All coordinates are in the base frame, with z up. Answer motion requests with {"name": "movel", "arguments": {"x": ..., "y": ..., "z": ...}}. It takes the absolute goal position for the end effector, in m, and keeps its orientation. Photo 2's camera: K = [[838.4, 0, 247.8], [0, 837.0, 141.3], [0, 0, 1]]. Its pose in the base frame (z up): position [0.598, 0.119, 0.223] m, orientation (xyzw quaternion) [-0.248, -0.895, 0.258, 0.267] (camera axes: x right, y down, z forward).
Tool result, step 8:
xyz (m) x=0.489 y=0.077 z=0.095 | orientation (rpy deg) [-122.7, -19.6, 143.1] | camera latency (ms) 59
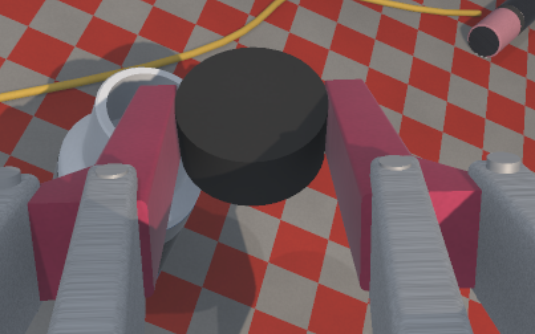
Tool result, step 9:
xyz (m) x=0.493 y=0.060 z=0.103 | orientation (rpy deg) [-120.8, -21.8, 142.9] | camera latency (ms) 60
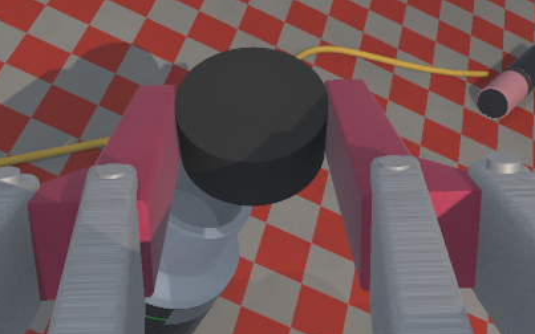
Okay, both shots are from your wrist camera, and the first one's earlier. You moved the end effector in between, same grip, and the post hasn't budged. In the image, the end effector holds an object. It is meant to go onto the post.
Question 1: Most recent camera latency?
60 ms
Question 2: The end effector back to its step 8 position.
{"name": "movel", "arguments": {"x": 0.489, "y": 0.077, "z": 0.095}}
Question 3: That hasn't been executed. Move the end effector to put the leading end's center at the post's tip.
{"name": "movel", "arguments": {"x": 0.497, "y": 0.056, "z": 0.086}}
